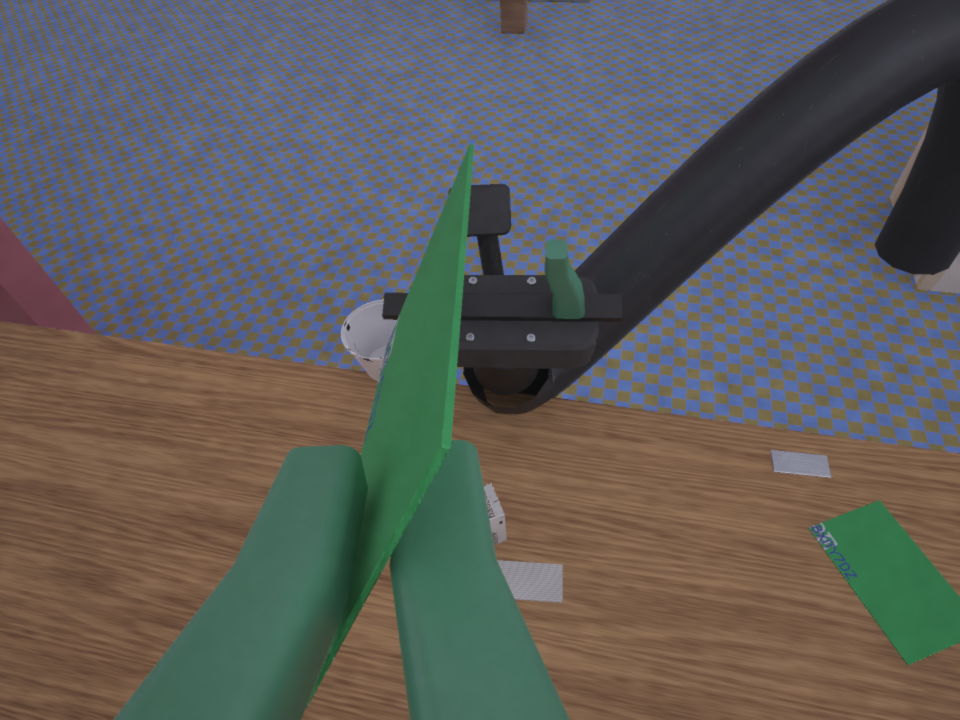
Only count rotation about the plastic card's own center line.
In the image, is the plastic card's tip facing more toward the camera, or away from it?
away
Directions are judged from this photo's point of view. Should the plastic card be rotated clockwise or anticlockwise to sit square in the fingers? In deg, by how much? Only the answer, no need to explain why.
26° anticlockwise
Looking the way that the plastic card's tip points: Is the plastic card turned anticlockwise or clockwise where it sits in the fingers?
clockwise
